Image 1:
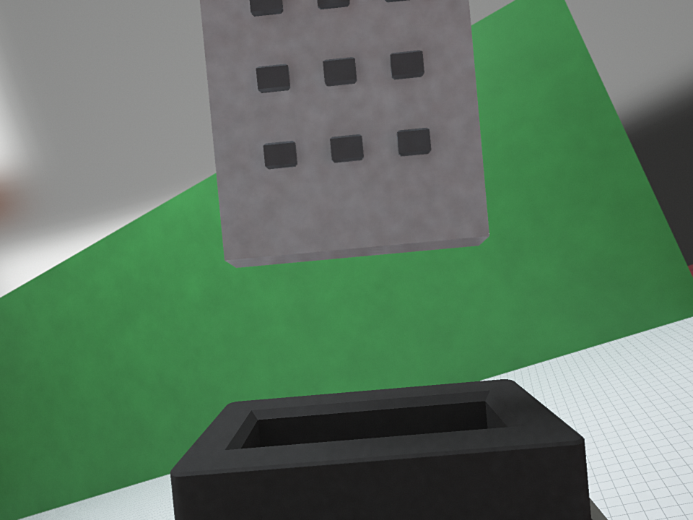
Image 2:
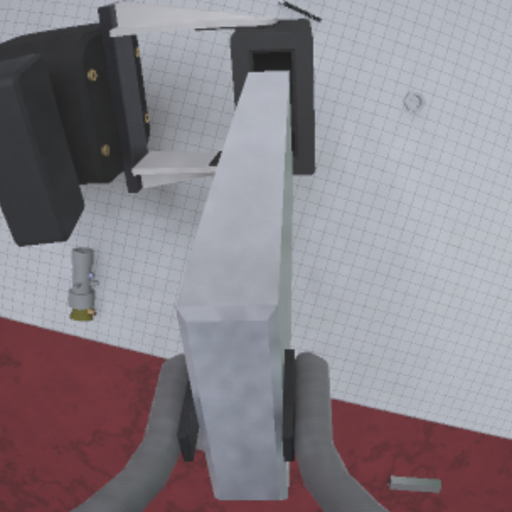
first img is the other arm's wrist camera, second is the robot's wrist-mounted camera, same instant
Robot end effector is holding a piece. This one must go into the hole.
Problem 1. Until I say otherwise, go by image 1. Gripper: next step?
It's lined up and straight, so guide it straight in.
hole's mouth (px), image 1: (371, 417)
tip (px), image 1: (356, 256)
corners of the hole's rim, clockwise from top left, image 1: (257, 412), (484, 393), (511, 422), (236, 445)
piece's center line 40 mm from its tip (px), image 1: (335, 23)
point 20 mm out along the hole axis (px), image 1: (360, 302)
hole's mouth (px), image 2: (274, 107)
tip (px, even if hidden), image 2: (271, 129)
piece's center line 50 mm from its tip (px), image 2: (264, 190)
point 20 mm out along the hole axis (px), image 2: (272, 122)
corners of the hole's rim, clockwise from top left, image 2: (252, 53), (291, 52), (295, 157), (258, 158)
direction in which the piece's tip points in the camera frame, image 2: [0.03, -0.66, 0.75]
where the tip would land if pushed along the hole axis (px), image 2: (274, 107)
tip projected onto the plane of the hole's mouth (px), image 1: (371, 417)
